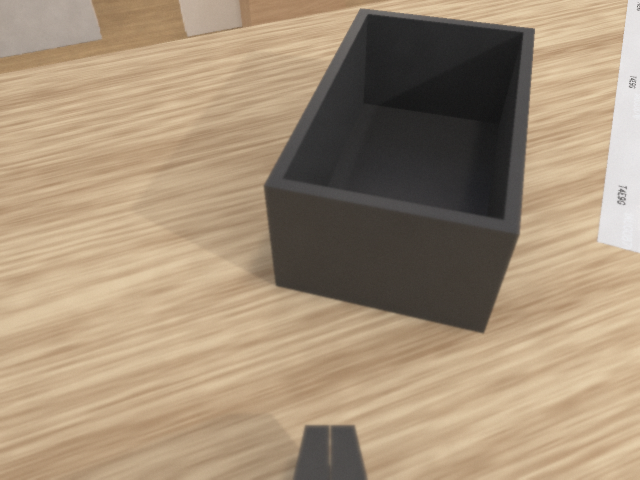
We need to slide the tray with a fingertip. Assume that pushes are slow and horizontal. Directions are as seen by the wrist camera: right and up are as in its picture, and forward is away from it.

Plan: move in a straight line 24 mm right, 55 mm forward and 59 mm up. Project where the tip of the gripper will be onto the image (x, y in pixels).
(398, 217)

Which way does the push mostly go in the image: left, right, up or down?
up

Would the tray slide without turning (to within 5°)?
Yes
